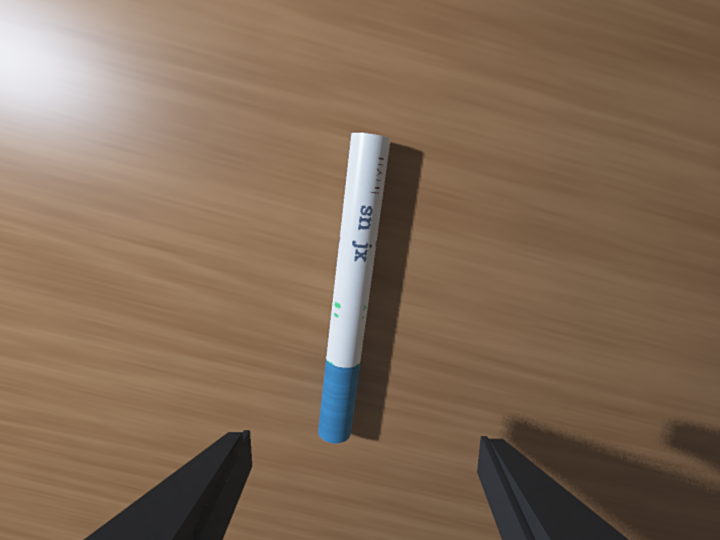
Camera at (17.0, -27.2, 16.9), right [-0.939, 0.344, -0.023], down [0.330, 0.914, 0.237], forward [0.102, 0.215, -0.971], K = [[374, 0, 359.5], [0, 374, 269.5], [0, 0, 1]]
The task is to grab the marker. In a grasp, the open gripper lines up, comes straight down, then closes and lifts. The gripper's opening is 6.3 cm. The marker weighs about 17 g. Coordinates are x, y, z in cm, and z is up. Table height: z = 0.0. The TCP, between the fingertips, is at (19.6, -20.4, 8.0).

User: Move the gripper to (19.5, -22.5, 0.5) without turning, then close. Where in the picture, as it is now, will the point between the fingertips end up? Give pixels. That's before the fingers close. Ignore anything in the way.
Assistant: (352, 297)

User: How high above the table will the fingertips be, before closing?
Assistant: 0.5 cm

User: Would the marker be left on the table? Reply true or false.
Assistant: false
